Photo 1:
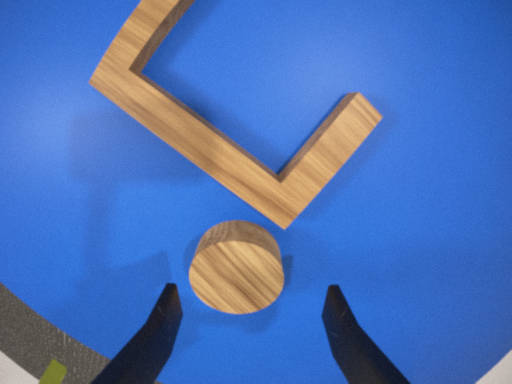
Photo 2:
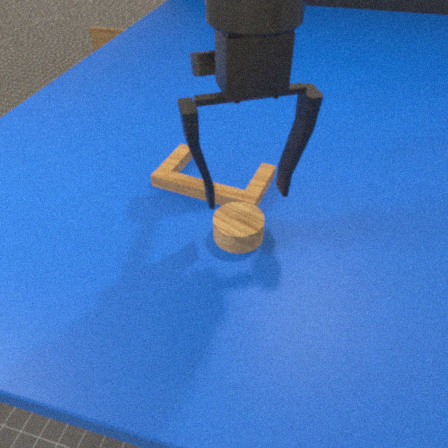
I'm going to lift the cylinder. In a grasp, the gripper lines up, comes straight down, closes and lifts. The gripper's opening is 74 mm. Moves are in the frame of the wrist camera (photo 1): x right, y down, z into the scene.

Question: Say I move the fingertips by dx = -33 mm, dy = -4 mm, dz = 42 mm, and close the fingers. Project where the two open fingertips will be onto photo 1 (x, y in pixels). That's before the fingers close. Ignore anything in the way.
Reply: (152, 267) and (259, 272)

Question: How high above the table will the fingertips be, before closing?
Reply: 10 mm

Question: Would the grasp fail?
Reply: Yes

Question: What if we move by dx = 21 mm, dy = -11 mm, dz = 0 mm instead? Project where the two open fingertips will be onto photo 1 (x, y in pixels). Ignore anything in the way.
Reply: (218, 283) and (363, 279)

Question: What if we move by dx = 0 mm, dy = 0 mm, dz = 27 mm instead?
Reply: (192, 283) and (313, 284)
